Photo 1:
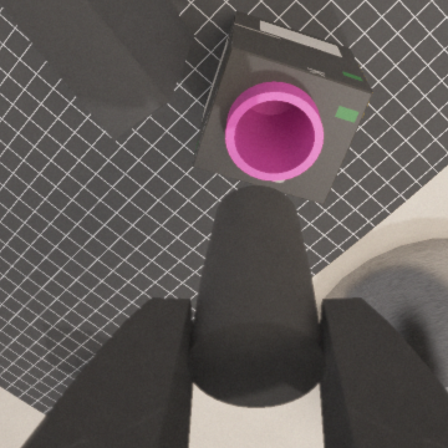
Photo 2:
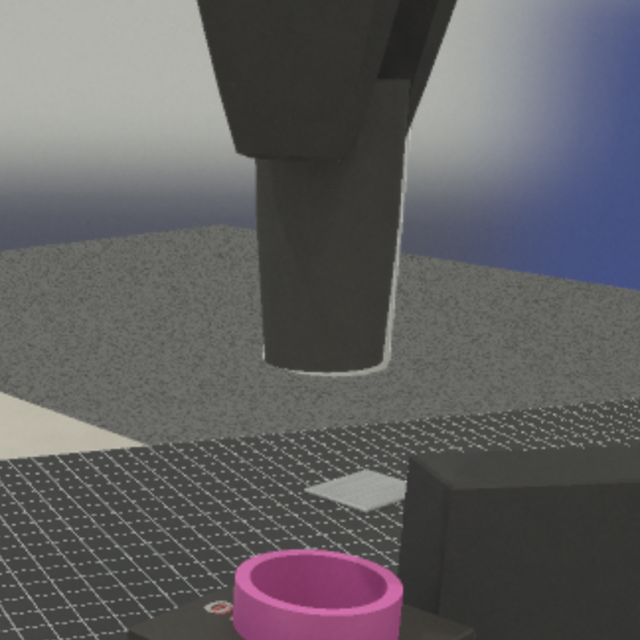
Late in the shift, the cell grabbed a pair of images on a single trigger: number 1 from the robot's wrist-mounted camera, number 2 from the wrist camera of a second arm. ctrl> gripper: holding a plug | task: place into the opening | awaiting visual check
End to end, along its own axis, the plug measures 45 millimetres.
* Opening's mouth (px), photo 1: x=274, y=138
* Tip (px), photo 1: x=256, y=220
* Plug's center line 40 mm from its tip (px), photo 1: x=256, y=347
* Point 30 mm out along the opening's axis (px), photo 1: x=278, y=190
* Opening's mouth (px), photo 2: x=318, y=580
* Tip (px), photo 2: x=323, y=359
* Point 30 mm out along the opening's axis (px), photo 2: x=330, y=416
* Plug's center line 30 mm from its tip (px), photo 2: x=328, y=179
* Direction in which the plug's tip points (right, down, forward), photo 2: [0.04, 0.95, 0.29]
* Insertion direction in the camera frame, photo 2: [0.00, 0.95, 0.32]
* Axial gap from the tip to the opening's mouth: 38.2 mm
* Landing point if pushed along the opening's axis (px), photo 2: x=307, y=566
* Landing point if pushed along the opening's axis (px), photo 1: x=256, y=148
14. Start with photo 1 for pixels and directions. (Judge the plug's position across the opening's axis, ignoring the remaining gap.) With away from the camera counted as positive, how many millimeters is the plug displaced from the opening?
3.3 mm
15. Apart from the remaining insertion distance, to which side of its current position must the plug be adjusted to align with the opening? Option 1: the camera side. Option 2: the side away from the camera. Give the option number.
1
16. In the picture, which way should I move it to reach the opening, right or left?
right
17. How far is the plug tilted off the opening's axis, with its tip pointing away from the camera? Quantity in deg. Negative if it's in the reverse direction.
-2.6
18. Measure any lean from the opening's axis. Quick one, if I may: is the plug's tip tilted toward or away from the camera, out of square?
Toward
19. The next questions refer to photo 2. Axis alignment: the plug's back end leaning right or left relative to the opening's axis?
Left
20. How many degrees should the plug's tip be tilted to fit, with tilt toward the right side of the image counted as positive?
-2.5°
